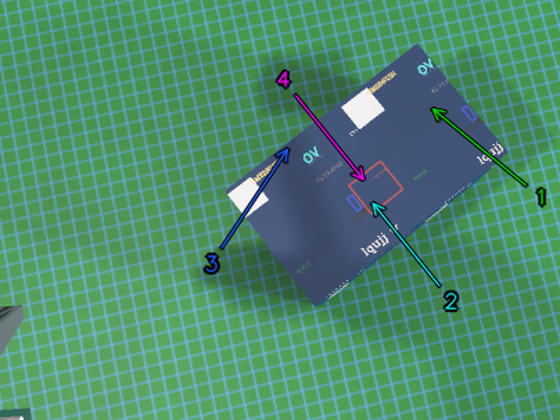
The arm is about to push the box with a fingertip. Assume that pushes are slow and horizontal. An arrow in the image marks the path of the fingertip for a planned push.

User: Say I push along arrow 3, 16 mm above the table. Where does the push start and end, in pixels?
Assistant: From [221, 247] to [287, 149]

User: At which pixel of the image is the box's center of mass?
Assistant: [364, 185]

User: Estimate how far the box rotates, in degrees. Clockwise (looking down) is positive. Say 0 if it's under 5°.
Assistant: 23
